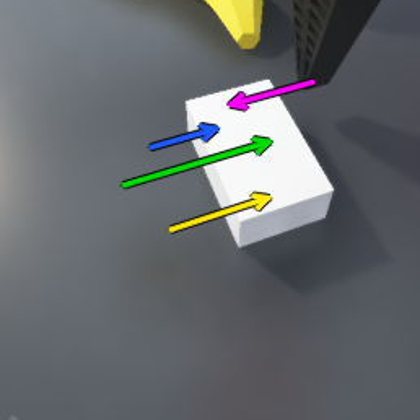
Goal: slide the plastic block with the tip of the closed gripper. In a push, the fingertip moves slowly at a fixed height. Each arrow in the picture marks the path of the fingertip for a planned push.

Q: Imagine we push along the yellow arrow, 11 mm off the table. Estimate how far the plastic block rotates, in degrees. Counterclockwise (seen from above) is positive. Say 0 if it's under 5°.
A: 28

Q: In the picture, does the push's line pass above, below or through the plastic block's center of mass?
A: Below it

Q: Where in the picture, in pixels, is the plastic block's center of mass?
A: (254, 158)

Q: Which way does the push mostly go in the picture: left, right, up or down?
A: right
